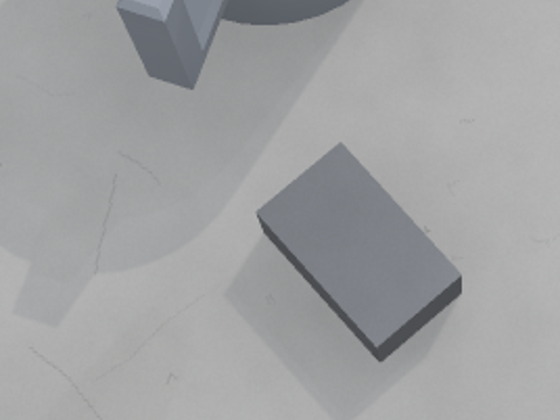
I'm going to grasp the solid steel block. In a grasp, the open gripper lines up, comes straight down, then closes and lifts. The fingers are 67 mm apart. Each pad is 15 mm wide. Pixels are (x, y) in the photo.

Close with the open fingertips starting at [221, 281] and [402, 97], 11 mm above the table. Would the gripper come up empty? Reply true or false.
false
